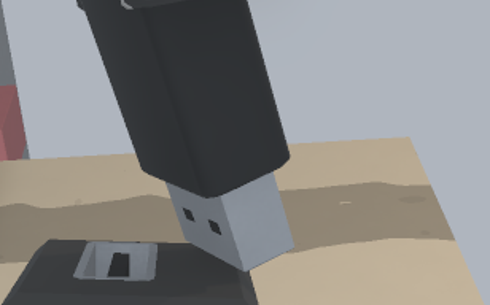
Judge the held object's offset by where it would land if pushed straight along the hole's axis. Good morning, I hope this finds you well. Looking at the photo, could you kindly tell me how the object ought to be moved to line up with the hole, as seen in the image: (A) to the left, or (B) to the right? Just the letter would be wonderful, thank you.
A

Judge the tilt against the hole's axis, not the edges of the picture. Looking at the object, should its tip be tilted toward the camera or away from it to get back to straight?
toward

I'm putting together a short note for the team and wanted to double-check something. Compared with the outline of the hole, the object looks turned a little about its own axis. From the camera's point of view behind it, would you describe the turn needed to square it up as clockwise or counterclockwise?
Clockwise

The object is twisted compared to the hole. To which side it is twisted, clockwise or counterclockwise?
Counterclockwise

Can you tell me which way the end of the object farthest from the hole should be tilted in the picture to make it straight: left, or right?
Right

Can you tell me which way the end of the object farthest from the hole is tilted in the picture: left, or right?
Left
